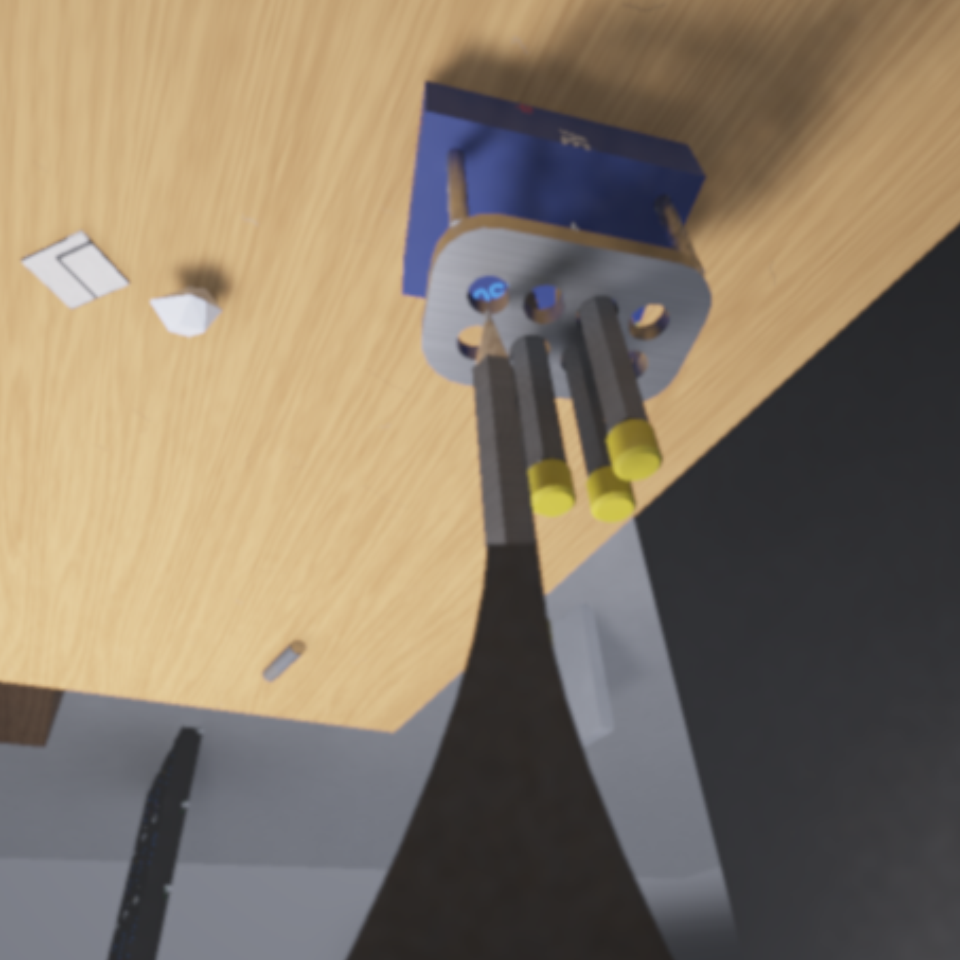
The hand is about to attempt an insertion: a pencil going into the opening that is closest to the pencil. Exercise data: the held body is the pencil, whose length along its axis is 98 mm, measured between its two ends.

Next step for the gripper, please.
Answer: Shift the pencil 0.7 mm right and 3.8 mm to the near side. Then slide it straight in.
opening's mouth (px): [488, 295]
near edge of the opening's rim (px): [486, 275]
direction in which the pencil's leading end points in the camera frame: [-0.08, -0.79, 0.61]
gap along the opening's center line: 1.2 mm
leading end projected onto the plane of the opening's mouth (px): [487, 309]
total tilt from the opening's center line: 0 degrees
